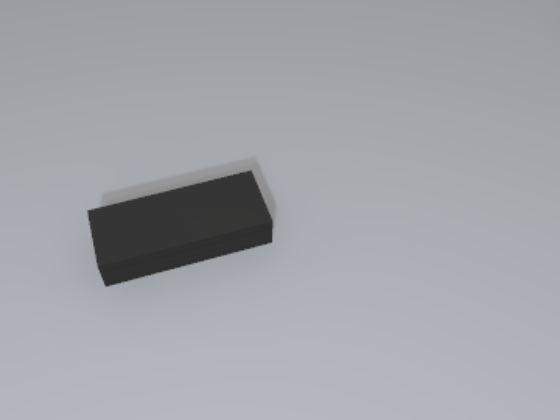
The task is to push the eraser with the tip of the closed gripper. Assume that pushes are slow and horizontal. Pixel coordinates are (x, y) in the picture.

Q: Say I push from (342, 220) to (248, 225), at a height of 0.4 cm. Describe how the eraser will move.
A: It slides along with almost no turn.
